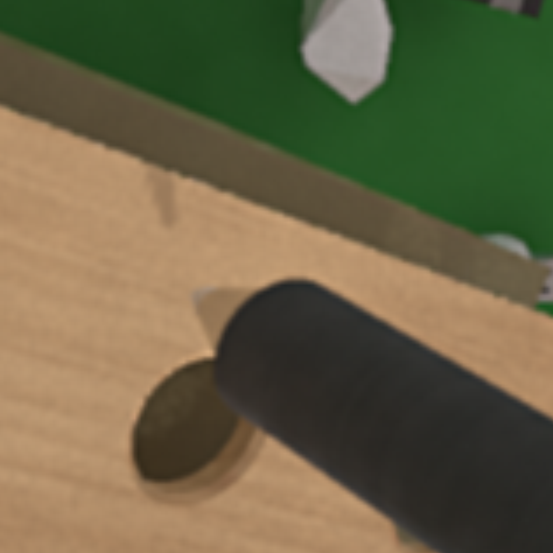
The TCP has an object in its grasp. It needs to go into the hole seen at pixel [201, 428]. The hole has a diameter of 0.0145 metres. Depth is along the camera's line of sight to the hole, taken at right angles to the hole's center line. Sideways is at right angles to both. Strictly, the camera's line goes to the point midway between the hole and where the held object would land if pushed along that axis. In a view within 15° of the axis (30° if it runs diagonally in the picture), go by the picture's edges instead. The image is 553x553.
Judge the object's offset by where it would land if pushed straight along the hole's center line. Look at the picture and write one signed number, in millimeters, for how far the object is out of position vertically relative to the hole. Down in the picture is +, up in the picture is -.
-10.7 mm

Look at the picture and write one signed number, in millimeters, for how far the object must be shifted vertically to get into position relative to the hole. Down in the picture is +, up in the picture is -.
+10.7 mm

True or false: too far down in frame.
False

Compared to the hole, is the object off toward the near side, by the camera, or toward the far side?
Toward the near side, 12.2 mm.

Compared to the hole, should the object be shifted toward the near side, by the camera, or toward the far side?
Toward the far side, 12.2 mm.

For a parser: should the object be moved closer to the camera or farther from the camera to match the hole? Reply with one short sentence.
It should be moved farther from the camera.

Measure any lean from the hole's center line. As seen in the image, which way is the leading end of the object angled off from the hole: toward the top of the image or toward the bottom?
top
